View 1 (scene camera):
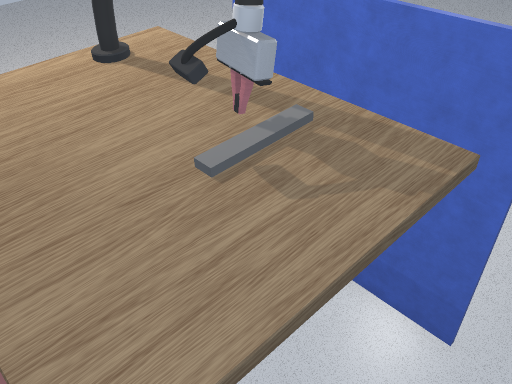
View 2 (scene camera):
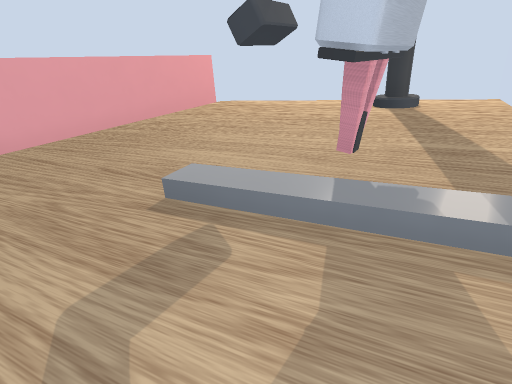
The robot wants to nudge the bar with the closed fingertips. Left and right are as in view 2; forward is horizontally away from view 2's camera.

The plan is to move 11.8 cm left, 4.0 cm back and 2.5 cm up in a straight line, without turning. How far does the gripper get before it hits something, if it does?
All the way
